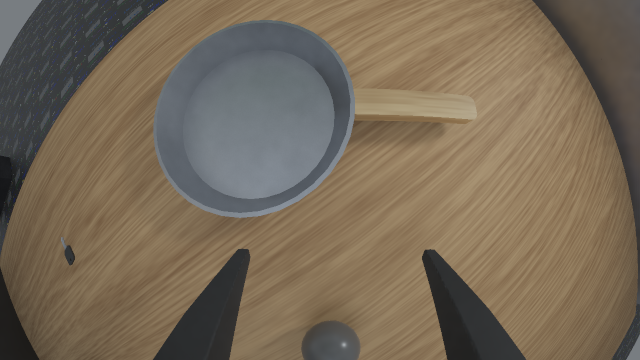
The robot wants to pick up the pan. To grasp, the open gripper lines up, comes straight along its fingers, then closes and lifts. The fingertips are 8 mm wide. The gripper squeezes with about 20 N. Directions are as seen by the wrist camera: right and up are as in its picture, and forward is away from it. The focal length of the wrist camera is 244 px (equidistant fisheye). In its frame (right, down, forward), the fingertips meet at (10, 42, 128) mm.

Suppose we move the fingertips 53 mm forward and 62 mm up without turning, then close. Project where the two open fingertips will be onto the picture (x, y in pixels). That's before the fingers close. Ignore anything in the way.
(267, 152) and (397, 154)

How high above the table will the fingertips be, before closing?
22 mm

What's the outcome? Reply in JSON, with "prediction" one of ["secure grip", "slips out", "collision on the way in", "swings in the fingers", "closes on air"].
{"prediction": "swings in the fingers"}
